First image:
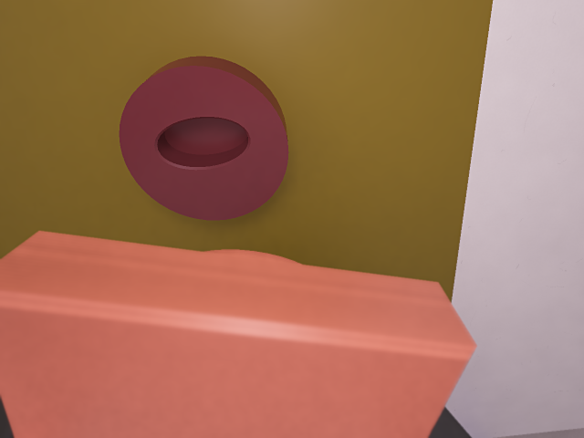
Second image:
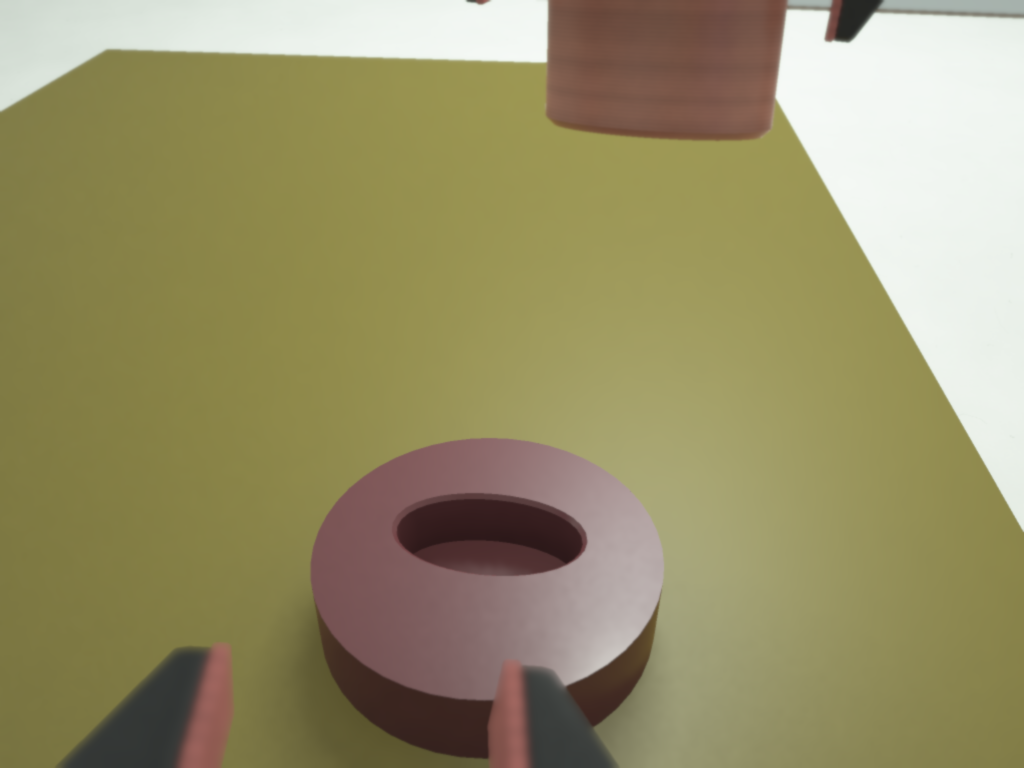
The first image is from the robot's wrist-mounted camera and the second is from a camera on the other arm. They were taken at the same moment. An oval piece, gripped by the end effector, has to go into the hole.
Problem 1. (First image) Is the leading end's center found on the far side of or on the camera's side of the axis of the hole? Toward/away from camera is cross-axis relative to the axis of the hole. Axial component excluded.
camera's side

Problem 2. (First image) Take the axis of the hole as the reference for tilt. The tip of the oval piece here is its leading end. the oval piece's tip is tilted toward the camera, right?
no

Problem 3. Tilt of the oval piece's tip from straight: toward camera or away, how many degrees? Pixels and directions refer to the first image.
Away, 8°

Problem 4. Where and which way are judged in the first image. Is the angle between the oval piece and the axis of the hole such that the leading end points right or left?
right

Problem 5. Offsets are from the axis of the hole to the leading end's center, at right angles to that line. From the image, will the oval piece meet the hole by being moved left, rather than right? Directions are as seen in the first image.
Yes

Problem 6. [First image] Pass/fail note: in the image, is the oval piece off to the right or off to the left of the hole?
Off to the right

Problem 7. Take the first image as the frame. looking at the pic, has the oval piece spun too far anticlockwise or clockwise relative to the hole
clockwise
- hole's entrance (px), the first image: (202, 144)
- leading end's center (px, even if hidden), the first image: (250, 280)
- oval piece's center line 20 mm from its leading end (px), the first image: (237, 353)
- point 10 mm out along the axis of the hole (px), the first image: (198, 154)
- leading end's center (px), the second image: (653, 129)
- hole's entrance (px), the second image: (489, 532)
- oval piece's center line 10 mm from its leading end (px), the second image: (658, 57)
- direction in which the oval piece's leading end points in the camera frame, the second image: [0.00, 0.90, 0.44]
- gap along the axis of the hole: 85 mm
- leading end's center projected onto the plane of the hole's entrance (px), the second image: (610, 537)
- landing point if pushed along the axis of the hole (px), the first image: (260, 132)

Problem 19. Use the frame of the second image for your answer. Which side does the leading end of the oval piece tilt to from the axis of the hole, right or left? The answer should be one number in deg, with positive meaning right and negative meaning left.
1
